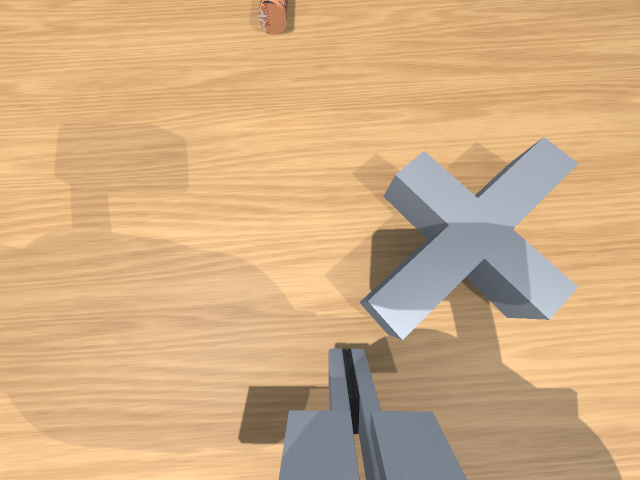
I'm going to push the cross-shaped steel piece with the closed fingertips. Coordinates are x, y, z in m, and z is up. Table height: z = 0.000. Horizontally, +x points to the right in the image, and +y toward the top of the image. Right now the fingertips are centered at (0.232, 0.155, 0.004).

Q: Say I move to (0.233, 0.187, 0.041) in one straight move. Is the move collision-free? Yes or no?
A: Yes

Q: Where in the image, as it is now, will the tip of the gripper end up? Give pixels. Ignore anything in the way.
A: (357, 271)
